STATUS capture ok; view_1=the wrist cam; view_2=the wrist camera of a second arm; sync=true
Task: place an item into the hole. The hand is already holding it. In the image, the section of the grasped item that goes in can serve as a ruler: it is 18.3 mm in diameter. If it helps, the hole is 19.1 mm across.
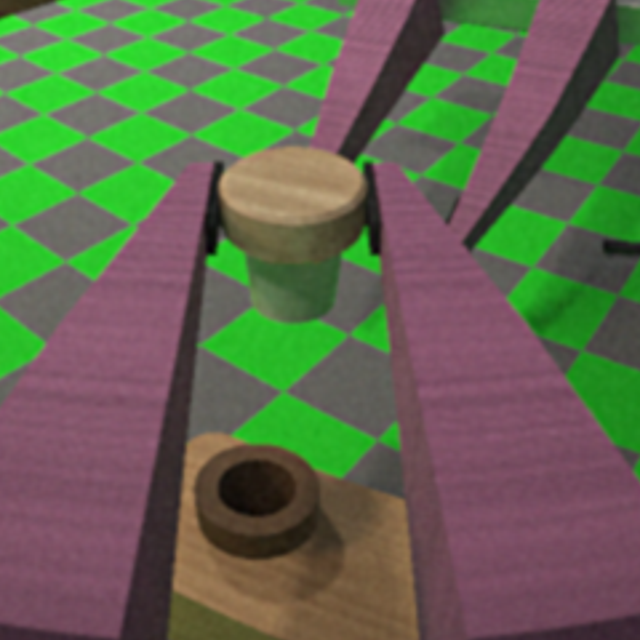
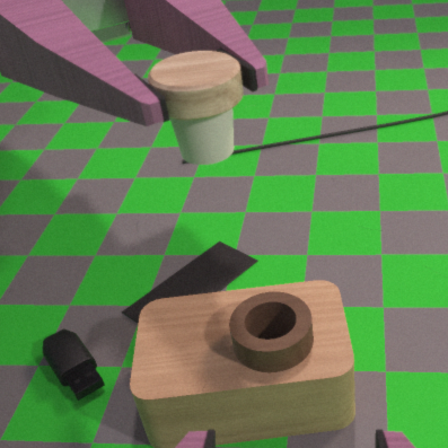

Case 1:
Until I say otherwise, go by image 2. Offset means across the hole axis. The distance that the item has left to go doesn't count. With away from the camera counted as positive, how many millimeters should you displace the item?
-4.6 mm

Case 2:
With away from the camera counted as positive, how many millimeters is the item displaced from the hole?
4.6 mm
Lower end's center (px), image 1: (293, 297)
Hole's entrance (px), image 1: (256, 487)
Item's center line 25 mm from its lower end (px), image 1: (293, 187)
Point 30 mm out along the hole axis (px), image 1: (253, 407)
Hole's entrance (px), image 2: (270, 320)
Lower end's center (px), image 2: (207, 150)
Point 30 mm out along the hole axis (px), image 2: (261, 256)
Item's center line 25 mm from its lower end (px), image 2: (194, 73)
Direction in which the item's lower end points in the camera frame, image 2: [0.07, 0.79, 0.61]
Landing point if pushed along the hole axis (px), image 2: (237, 316)
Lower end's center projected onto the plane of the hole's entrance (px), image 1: (293, 515)
